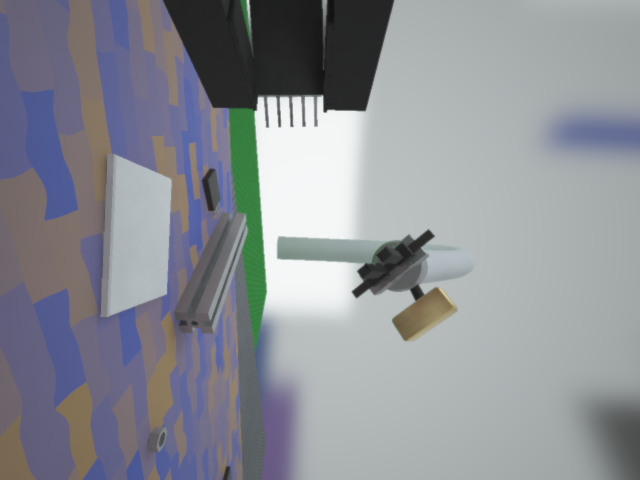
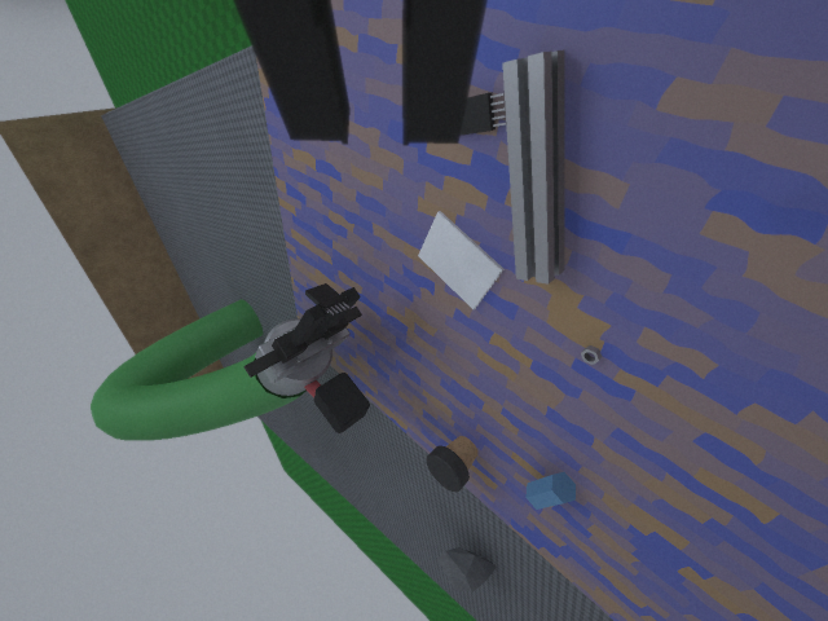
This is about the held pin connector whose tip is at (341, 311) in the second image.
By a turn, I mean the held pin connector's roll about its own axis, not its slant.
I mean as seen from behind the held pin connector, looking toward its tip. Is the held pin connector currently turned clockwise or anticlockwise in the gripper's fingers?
anticlockwise

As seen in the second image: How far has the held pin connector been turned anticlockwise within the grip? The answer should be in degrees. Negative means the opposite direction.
-5.2
